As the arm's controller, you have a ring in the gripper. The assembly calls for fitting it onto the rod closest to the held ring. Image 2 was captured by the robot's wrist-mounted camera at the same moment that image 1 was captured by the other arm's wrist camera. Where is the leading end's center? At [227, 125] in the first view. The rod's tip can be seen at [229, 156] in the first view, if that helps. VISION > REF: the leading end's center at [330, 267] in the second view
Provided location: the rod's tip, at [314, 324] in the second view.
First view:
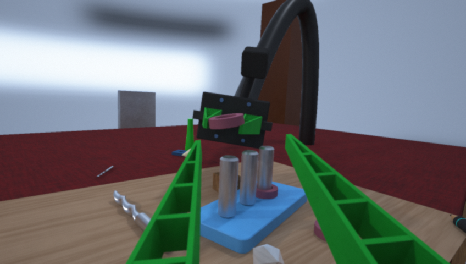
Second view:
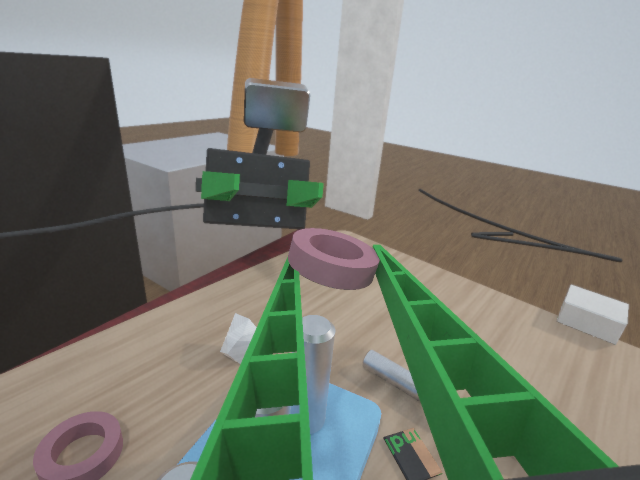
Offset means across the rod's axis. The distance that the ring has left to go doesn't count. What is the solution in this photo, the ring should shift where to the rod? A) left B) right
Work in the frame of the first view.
B
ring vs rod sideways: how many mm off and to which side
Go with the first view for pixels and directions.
3.4 mm, left
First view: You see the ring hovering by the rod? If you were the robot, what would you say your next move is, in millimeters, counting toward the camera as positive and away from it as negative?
+2.6 mm
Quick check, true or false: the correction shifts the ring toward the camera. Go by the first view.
True
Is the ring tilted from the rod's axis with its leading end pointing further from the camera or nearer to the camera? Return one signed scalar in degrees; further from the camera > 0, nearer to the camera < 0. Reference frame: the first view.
2
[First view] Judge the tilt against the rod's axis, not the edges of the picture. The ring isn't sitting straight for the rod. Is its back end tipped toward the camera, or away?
Toward
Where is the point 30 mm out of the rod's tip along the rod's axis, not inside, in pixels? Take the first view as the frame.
[231, 123]
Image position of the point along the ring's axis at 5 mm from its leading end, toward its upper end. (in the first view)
[226, 120]
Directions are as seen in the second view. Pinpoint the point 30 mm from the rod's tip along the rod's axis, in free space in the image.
[320, 258]
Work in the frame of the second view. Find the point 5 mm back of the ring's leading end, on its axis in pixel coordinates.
[334, 254]
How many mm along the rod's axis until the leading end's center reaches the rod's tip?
27.9 mm
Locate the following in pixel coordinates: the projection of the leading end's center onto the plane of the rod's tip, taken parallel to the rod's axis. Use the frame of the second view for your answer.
[324, 328]
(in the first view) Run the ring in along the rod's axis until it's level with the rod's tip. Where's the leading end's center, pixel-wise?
[225, 156]
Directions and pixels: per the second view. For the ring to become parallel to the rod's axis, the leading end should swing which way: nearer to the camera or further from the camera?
Further
